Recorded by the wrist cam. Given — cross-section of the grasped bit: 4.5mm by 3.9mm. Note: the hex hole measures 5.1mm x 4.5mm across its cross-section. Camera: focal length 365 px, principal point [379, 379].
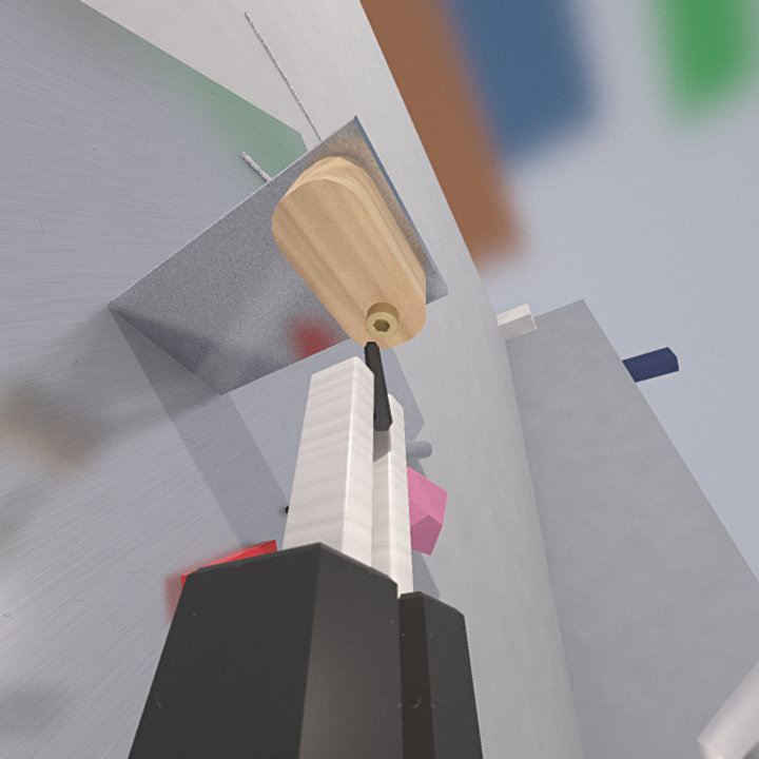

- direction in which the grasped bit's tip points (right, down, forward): [-0.07, -0.48, 0.87]
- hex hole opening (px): [381, 326]
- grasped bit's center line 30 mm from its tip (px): [379, 402]
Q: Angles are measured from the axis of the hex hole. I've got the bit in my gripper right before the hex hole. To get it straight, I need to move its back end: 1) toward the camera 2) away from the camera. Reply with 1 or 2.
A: 2
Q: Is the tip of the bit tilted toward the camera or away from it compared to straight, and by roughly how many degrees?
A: Away from the camera, 17.7°
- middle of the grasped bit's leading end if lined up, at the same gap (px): [379, 342]
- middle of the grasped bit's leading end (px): [371, 347]
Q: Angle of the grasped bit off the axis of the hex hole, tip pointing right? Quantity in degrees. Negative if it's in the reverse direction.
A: -7.1
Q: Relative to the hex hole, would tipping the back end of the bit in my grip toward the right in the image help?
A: No
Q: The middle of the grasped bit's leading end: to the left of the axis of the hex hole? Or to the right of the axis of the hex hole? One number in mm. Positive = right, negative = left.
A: -2.0
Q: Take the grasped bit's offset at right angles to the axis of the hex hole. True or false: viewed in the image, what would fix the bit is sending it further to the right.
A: True
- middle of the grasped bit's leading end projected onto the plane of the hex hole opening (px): [374, 331]
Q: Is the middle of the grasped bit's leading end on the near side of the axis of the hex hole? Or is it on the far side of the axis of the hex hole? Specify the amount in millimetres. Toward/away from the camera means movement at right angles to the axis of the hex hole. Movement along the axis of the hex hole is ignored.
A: far side, 2.1 mm
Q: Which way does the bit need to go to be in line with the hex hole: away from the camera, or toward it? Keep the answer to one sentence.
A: It needs to go toward the camera.
